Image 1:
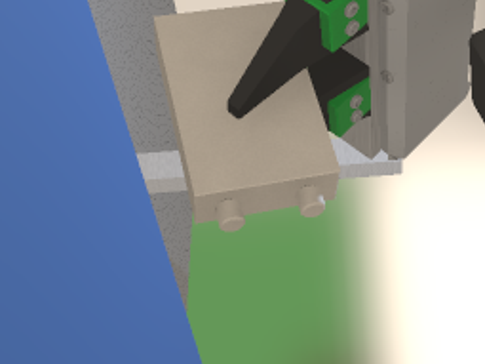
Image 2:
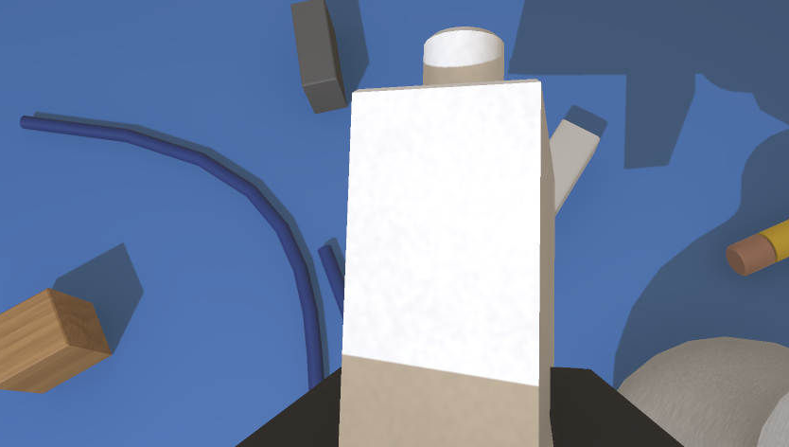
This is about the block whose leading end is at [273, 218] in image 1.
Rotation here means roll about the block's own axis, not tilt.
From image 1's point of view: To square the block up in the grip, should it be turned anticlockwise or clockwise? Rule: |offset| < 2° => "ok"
Anticlockwise

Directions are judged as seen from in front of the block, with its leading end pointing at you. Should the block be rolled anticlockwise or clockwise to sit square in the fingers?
Anticlockwise

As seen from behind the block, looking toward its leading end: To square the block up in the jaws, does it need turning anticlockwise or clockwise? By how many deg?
Clockwise, 8.7°
